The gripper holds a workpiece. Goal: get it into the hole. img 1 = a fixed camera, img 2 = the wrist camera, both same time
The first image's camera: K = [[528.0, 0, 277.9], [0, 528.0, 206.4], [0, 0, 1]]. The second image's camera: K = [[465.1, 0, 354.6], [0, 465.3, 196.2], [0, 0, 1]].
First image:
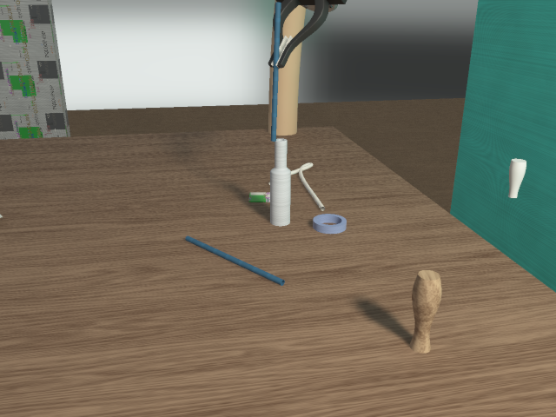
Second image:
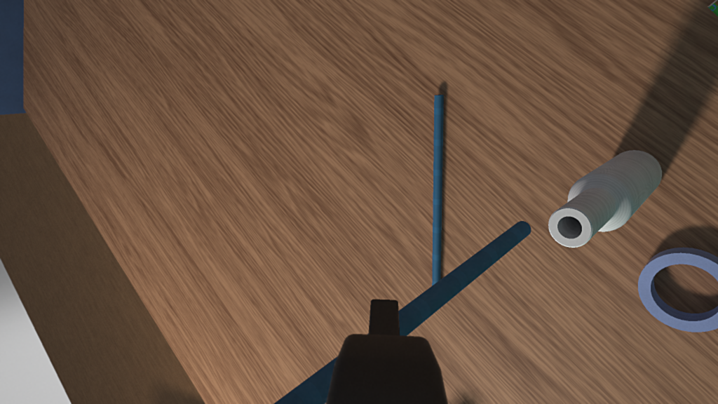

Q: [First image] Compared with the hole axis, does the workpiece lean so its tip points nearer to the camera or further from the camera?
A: further
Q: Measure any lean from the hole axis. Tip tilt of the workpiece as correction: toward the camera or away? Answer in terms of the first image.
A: As correction, the tip should be tilted 2° toward the camera.
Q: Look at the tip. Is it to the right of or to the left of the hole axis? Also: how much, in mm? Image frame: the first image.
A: left, 8.0 mm
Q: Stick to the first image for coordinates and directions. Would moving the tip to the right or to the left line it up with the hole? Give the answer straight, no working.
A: right
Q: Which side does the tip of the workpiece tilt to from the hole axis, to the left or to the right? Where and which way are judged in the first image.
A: left
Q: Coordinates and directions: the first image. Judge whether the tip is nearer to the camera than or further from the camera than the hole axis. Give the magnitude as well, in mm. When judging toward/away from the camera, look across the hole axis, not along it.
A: nearer, 12.4 mm
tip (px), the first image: [273, 140]
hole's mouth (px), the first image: [280, 139]
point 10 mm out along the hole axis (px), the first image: [280, 131]
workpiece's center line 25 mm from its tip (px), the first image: [274, 117]
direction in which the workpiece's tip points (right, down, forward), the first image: [-0.04, 0.92, 0.39]
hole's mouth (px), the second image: [569, 227]
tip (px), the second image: [523, 228]
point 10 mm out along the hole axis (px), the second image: [559, 236]
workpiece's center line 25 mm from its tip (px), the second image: [491, 253]
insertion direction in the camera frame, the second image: [0.65, -0.21, 0.73]
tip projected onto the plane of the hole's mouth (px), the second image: [525, 227]
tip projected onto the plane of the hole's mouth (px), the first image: [273, 142]
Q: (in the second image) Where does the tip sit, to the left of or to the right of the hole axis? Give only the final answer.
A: left
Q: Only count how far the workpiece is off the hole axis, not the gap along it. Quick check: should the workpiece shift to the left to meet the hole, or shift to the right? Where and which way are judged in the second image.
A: It should shift to the right.
